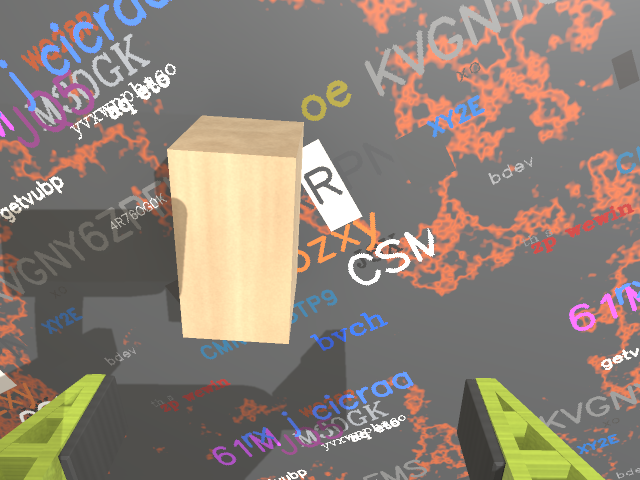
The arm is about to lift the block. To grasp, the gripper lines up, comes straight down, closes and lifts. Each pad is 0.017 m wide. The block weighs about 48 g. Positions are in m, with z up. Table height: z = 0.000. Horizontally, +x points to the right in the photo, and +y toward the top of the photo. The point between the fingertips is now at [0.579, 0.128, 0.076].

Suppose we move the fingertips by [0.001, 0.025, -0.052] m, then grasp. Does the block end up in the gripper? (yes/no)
yes
